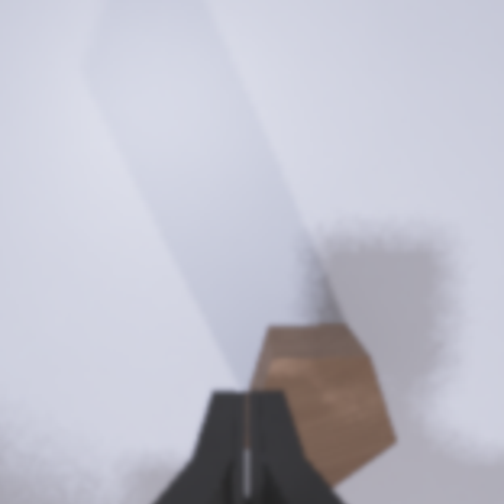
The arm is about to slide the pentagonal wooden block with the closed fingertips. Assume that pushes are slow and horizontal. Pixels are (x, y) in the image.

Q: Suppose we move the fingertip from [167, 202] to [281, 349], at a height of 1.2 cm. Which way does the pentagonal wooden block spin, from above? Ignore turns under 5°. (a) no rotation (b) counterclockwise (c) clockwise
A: a
